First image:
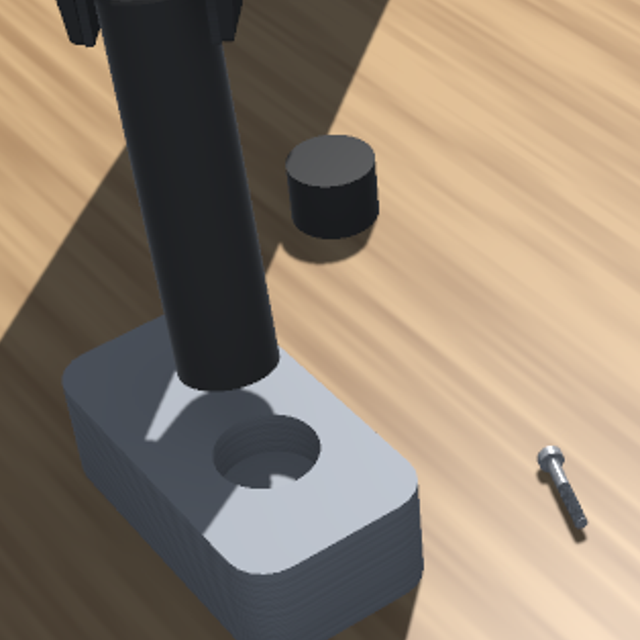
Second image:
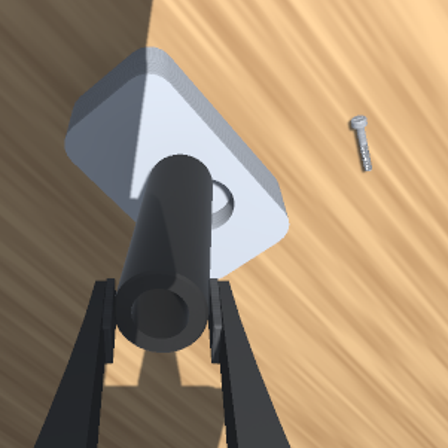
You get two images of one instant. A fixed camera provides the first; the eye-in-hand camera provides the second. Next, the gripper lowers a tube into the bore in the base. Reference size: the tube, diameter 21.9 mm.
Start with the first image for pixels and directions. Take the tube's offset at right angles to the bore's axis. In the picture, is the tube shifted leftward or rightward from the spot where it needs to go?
It's shifted leftward.

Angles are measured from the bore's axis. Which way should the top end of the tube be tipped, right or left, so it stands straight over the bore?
It should be tipped right.

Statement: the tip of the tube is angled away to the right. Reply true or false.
true

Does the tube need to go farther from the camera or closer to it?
Closer to the camera, by 17 mm.

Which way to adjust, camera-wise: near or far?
Near.

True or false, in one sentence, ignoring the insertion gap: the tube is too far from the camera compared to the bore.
True, it is too far from the camera.

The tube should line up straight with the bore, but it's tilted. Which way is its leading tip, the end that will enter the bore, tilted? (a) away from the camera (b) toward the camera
b

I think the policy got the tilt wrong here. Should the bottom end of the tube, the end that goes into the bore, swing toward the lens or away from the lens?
away
